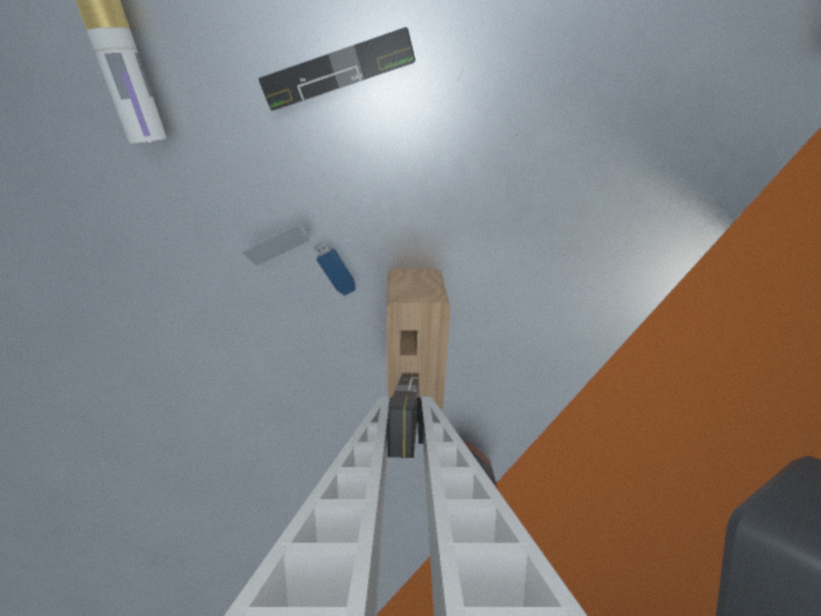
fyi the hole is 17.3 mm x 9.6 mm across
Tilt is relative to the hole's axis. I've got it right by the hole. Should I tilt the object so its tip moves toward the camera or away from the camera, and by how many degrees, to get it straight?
Tip toward the camera, 29.2°
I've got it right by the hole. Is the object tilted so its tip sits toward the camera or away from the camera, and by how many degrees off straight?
Tip away from the camera, 29.2°
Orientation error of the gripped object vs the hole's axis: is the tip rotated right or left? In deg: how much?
right, 2.6°
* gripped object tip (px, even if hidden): x=410, y=388
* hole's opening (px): x=408, y=343
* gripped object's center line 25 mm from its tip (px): x=408, y=398
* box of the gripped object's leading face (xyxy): [404, 374, 417, 403]
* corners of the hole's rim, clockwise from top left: x=400, y=331, x=417, y=331, x=416, y=356, x=400, y=356
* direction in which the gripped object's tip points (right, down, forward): [0.05, 0.01, 1.00]
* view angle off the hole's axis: 32.7°
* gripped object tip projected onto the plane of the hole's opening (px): x=408, y=344
